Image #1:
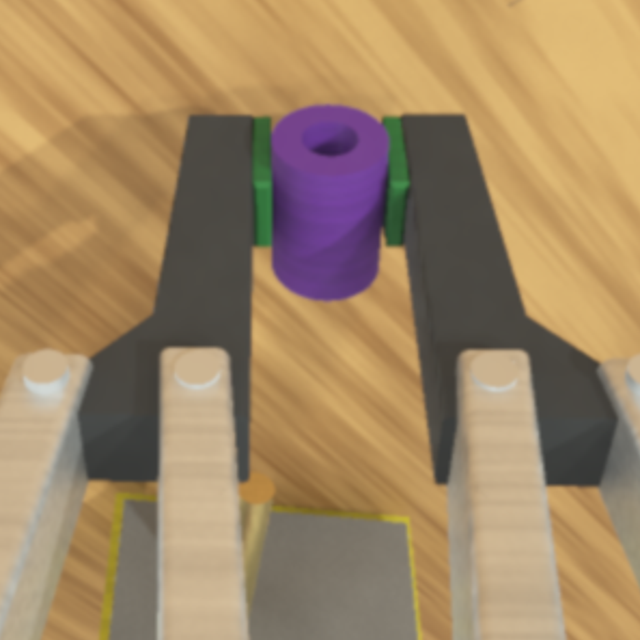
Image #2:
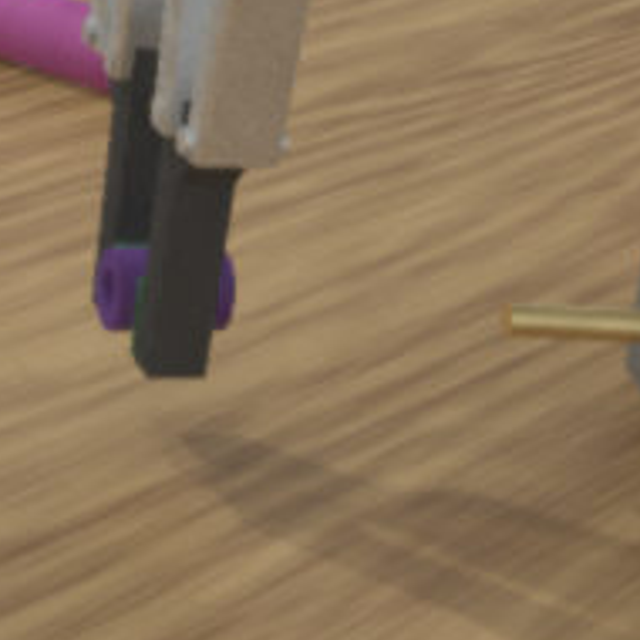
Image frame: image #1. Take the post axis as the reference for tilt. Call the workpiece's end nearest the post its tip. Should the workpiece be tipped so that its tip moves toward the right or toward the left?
Its tip should move toward the left.

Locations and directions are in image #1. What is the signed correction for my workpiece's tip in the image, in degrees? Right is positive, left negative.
-7°

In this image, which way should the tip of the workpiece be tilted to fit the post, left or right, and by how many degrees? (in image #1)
Left, 7 degrees

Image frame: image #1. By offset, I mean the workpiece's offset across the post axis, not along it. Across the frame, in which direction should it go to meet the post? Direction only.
left

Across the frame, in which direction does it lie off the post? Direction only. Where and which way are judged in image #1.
right

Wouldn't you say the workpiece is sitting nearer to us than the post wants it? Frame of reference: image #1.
Yes

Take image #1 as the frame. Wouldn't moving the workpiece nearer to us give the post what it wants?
No
